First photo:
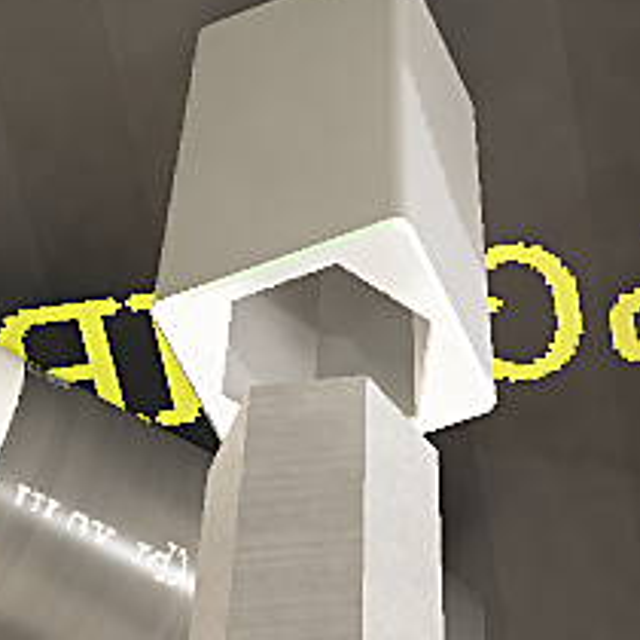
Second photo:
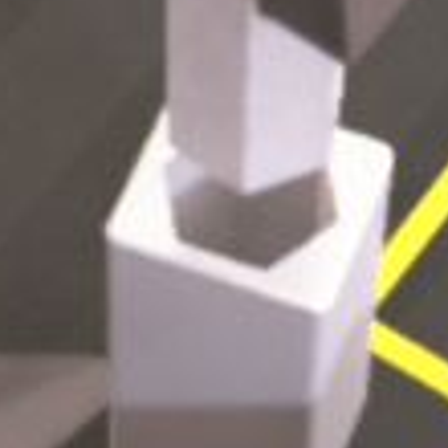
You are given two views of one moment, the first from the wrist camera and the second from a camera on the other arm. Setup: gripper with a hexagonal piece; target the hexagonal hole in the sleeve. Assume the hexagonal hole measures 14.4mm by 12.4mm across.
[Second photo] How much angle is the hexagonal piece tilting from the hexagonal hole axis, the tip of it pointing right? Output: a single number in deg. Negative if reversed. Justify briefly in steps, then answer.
Tip at [254, 121]
10 mm back along its center line: [257, 42]
If it were straight, that would be at [258, 42]
The difference has a component of 1.0 px left
At about 14.31 px/mm, that's 1.0 / 14.31 = 0.1 mm
Its back end leans asin(0.1 / 10) = 1° that way, so its tip points right
So: 1
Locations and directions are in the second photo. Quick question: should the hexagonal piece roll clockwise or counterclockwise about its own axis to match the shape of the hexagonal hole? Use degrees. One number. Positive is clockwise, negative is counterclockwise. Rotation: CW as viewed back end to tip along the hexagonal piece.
-16
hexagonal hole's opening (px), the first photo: [324, 361]
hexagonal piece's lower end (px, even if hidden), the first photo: [322, 453]
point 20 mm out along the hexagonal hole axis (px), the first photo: [315, 583]
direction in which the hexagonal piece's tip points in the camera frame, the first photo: [0.04, -0.42, 0.91]
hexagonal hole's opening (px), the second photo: [249, 189]
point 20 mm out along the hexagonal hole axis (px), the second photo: [256, 34]
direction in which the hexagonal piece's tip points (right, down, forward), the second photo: [-0.01, 0.55, 0.83]
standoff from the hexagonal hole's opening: 9.1 mm
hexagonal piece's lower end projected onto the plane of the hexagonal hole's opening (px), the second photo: [251, 189]
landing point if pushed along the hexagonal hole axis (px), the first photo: [326, 360]
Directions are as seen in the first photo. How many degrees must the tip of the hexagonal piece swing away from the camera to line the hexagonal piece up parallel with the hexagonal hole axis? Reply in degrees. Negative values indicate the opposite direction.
0
